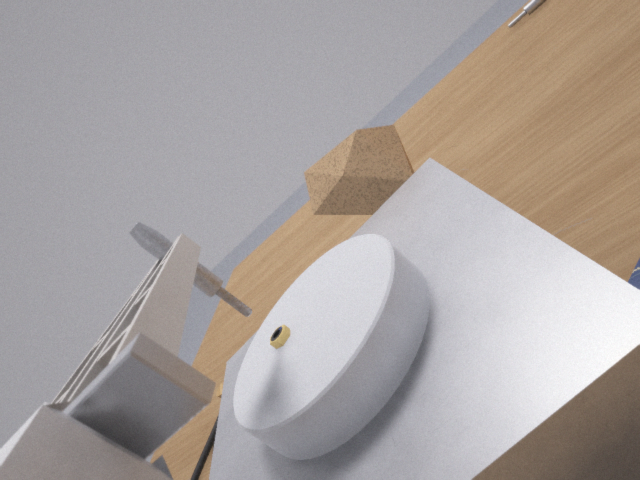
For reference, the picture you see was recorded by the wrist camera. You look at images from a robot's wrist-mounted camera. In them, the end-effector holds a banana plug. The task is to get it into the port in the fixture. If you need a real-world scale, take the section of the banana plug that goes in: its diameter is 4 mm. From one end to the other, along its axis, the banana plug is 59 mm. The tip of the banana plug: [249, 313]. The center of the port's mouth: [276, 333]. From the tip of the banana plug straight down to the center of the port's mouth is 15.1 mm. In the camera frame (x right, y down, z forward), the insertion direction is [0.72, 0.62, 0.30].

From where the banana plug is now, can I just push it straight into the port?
Yes. It's lined up and straight, so slide it straight in.
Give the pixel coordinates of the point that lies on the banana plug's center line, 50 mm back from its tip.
[152, 241]
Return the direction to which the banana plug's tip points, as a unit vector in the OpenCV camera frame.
[0.72, 0.62, 0.30]
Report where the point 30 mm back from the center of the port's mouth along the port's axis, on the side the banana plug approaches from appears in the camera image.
[222, 293]
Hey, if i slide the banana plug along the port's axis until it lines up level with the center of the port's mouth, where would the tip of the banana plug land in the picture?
[276, 333]
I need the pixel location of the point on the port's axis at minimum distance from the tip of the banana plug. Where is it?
[249, 314]
